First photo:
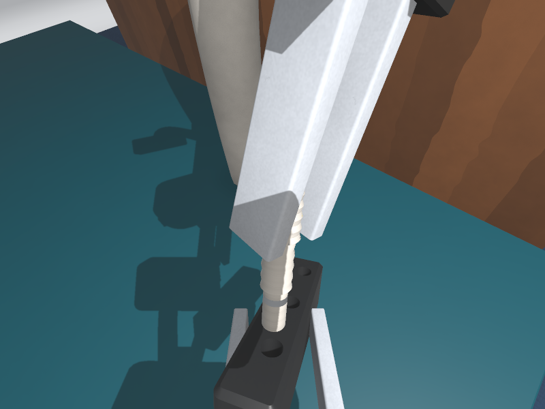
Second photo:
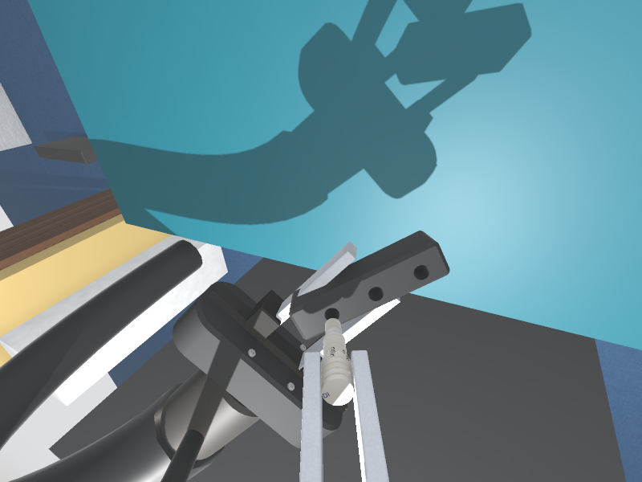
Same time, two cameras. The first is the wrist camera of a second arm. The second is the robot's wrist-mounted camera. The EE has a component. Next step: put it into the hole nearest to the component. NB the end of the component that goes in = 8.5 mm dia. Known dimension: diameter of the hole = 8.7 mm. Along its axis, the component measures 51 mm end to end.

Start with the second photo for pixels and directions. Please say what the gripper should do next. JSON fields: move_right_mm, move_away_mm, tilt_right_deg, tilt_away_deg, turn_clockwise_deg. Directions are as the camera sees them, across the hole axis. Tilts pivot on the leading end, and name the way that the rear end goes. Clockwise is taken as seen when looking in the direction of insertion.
{"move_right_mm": 0.0, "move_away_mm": 0.0, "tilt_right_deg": 0, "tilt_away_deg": 0, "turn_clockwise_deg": 0}
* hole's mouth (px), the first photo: (271, 347)
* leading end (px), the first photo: (273, 323)
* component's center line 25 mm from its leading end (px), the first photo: (277, 262)
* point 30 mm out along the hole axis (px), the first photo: (276, 278)
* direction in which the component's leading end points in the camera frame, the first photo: [-0.05, 0.94, 0.33]
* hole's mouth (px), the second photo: (332, 314)
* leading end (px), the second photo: (332, 324)
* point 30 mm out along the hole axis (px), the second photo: (334, 344)
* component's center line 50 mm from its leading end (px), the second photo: (337, 390)
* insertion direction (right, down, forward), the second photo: [0.00, -0.26, 0.96]
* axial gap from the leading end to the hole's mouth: 11.2 mm
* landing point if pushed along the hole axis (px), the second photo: (332, 314)
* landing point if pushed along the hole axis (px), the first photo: (271, 347)
